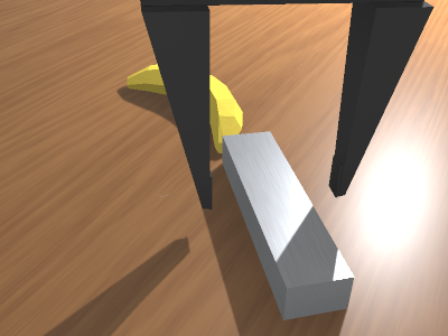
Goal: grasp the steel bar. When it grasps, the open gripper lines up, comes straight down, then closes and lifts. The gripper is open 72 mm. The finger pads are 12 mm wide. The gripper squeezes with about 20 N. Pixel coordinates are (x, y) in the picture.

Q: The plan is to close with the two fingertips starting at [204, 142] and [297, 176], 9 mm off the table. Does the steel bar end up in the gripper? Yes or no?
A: No
